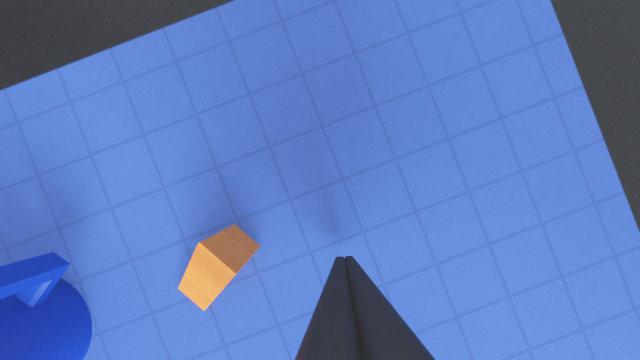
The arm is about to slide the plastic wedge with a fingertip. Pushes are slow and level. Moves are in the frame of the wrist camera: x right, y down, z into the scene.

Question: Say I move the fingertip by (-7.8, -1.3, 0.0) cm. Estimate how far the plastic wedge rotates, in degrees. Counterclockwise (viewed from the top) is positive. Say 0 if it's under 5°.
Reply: 49

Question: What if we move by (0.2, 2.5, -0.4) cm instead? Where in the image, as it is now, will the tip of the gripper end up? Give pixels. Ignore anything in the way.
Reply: (348, 306)
